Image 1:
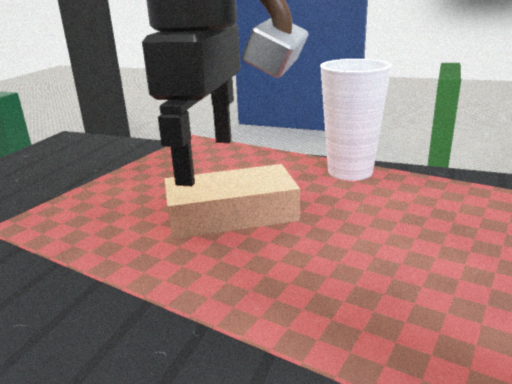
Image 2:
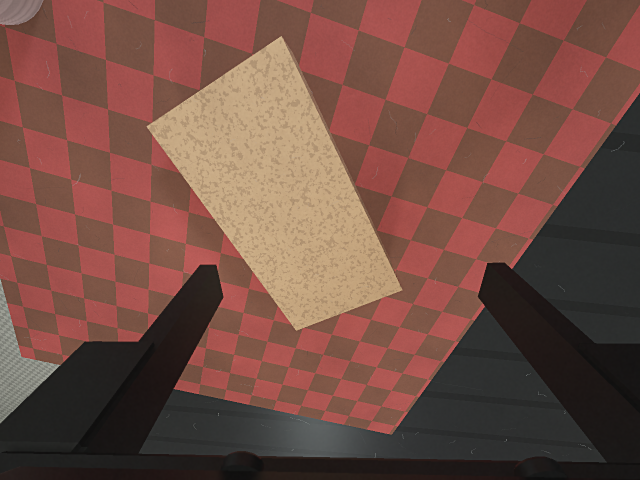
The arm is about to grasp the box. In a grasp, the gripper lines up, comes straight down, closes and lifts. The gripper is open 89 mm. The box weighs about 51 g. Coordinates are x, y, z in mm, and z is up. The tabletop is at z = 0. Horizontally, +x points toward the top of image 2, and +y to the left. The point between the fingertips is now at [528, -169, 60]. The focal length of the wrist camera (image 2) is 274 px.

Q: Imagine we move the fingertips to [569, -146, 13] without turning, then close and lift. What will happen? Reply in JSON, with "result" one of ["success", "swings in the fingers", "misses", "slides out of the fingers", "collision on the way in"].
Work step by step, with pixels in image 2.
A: Open fingertips: [191, 138] and [395, 134]
Their height above the table: 13 mm
Way in: a finger hits the box at [163, 127].
Answer: {"result": "collision on the way in"}
